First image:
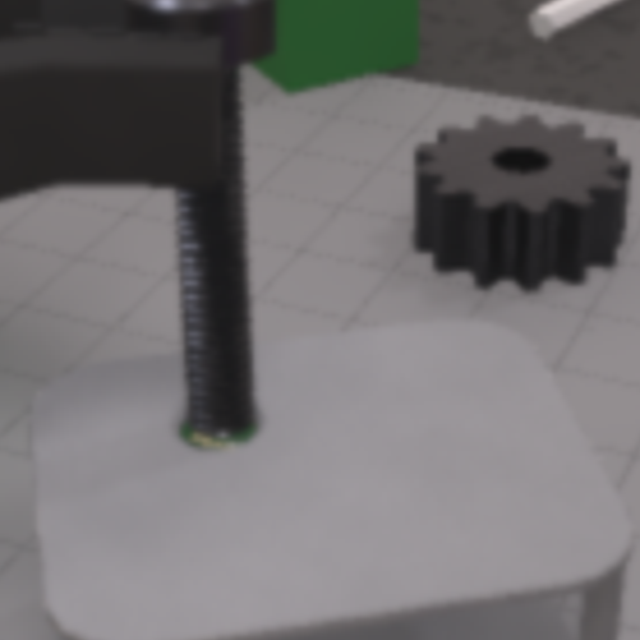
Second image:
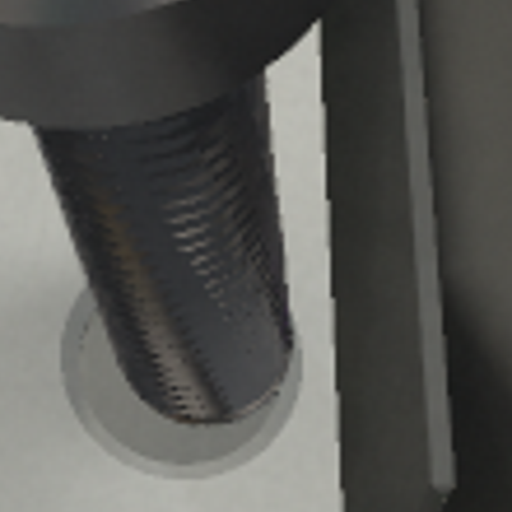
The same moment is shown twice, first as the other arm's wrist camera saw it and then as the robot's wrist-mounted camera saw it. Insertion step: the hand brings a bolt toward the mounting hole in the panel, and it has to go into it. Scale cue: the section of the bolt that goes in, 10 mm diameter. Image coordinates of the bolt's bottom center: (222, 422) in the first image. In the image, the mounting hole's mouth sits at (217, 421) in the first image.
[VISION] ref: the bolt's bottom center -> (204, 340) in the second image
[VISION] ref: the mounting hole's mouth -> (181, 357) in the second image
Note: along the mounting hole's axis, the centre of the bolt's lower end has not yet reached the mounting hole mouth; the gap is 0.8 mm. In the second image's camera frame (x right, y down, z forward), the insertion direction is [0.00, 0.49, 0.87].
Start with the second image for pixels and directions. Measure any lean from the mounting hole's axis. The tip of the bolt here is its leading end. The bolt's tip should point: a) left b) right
a
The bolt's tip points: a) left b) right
b
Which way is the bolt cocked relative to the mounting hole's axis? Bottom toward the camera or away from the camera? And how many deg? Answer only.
away, 2°
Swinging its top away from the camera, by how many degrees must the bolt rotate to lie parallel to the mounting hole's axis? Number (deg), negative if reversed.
2
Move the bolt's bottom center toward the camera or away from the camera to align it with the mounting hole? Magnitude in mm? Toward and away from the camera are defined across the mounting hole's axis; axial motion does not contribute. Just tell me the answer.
toward, 1 mm
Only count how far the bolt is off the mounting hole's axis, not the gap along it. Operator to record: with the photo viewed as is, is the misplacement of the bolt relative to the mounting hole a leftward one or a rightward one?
Rightward
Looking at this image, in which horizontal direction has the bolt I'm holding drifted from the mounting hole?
To the right.
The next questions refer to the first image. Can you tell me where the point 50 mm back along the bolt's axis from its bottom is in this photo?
(204, 80)
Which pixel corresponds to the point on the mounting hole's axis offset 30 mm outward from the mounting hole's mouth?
(205, 238)
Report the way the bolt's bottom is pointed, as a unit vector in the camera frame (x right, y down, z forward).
[0.02, 0.91, 0.42]
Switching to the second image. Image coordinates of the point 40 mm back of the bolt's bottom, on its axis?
(132, 39)
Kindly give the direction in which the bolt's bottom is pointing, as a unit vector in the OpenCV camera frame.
[0.13, 0.49, 0.86]
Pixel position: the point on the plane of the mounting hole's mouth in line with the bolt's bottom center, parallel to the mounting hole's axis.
(203, 344)
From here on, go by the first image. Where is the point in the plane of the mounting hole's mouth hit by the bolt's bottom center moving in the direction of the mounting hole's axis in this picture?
(222, 426)
